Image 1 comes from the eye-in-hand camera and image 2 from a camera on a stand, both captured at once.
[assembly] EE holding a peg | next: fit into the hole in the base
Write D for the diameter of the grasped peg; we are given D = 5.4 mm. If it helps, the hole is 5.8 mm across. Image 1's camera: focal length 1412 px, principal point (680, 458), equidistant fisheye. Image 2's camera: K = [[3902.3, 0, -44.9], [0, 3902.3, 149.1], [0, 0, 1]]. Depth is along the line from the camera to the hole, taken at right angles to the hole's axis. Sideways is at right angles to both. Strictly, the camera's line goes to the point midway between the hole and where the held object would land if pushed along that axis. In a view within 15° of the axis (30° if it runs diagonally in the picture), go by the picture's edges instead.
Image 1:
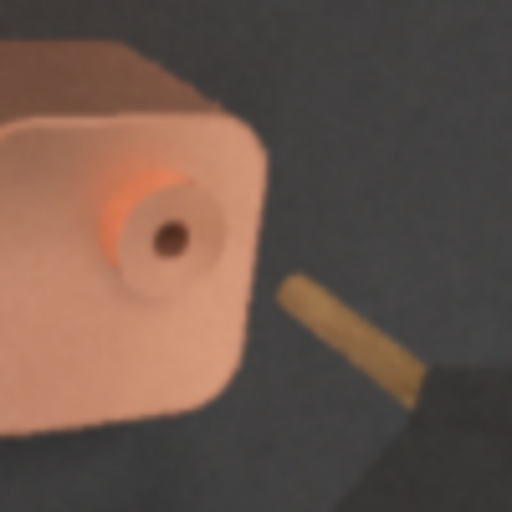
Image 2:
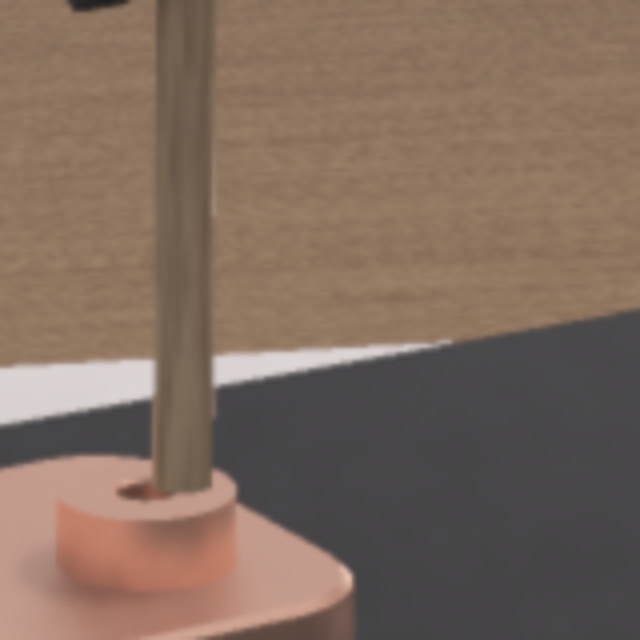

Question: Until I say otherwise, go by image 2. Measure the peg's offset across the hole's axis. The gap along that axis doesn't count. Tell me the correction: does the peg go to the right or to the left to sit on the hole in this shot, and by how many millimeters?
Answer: To the left, 3.4 millimeters
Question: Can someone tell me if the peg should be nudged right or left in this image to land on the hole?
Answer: It should be nudged left.
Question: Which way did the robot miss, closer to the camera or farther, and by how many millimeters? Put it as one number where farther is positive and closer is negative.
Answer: -18.4 mm
